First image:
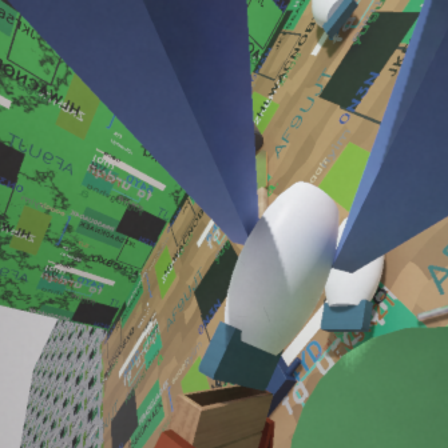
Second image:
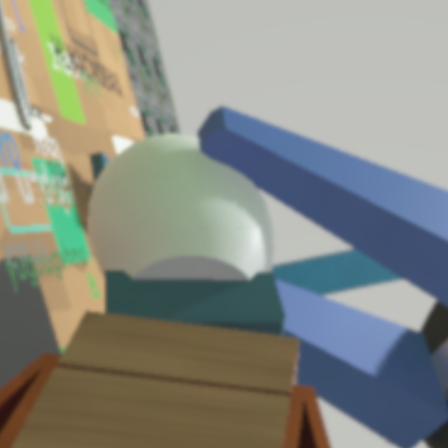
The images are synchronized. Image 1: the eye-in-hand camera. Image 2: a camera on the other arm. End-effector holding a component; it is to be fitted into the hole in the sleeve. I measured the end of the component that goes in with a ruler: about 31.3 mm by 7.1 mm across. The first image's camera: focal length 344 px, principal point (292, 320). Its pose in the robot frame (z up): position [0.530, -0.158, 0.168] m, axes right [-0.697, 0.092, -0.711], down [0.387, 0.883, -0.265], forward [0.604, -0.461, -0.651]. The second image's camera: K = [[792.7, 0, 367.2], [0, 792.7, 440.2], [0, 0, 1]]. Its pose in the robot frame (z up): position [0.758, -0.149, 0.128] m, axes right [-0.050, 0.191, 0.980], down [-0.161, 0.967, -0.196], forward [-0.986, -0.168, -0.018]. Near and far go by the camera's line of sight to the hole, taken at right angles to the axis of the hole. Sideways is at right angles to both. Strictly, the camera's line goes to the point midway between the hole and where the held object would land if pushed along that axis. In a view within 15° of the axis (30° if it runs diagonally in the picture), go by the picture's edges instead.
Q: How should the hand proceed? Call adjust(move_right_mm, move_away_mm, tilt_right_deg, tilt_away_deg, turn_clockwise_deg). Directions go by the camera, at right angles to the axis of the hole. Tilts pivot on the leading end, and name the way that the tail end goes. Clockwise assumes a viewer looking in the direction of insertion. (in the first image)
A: adjust(-0.3, 0.1, -9, -12, 1)

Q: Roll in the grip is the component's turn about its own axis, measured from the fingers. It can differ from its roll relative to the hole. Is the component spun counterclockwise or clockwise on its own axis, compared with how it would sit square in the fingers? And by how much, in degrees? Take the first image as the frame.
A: Clockwise, 29.4°

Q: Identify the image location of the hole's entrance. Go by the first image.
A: (230, 393)

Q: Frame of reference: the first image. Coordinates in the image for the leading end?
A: (234, 381)

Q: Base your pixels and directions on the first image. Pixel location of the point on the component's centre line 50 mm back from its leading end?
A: (293, 253)

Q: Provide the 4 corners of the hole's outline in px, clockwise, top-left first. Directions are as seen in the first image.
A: (184, 394), (251, 383), (268, 392), (202, 406)

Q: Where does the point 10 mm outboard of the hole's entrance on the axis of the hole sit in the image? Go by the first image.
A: (237, 366)

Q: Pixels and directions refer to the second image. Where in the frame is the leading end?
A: (198, 338)

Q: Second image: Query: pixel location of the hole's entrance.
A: (194, 351)

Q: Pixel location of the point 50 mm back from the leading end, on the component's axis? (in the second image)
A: (180, 208)

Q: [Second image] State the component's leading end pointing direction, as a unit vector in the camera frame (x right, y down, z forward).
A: [0.23, 0.67, -0.71]

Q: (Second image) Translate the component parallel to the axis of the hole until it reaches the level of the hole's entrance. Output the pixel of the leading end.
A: (193, 352)

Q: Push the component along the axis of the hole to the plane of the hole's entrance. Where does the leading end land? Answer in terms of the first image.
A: (231, 393)

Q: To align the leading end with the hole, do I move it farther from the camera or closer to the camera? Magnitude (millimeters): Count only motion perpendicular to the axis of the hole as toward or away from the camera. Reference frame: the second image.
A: Closer, 0.3 mm
